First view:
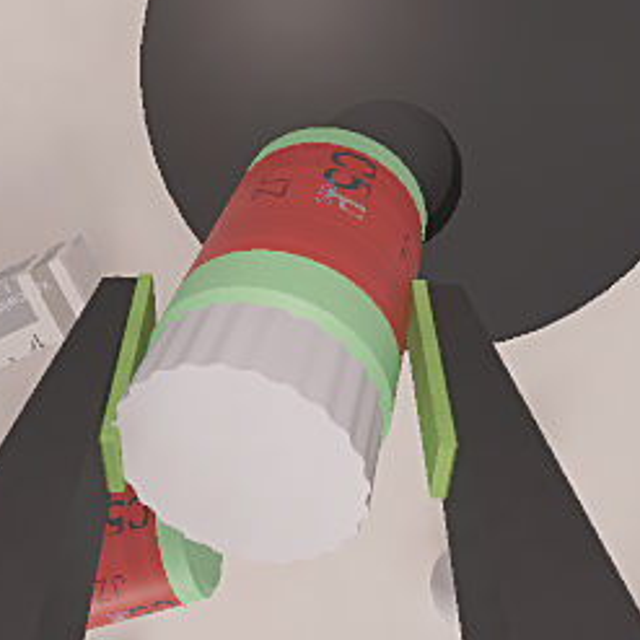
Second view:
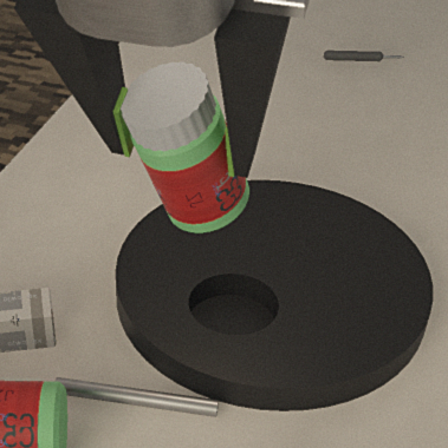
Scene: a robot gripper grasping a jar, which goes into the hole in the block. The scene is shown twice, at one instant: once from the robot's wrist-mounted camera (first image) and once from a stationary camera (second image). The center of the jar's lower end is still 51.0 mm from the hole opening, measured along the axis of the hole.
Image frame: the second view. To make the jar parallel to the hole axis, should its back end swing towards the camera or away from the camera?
Away
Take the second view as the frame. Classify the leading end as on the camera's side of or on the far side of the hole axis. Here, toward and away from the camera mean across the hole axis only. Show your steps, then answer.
The second view: leading end at (208, 201), hole at (233, 303)
The first view: leading end at (333, 206), hole at (383, 178)
Let g be the gap along the axis, d the offset away from the second view's camera, and s the offset to the right in the second view
s ≈ -14.4 mm
In the second view it looks 43.8 mm out along the axis: 0.73 g + 0.68 d + 0.02 s = 43.8
In the first view it looks 0.7 mm out along the axis: 0.26 g - 0.93 d + 0.25 s = 0.7
Solving: g = 51.3 mm, d = 9.7 mm
Answer: Far side
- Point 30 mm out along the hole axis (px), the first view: (398, 209)
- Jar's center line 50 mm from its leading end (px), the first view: (267, 385)
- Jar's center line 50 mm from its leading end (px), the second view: (175, 122)
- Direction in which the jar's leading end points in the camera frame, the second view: [0.34, 0.51, 0.79]
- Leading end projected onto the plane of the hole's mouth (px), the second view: (204, 287)
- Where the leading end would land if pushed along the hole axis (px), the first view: (323, 153)
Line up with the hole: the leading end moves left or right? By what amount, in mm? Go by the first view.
Right, 16.0 mm
